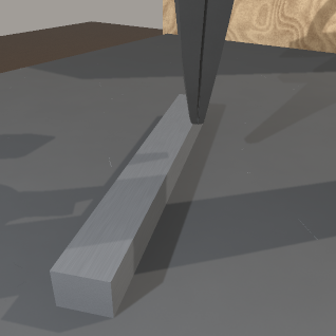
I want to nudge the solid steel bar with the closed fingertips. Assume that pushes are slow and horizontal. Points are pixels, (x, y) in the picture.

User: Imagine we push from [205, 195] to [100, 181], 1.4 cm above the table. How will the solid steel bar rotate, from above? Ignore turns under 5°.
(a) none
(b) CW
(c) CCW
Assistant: b
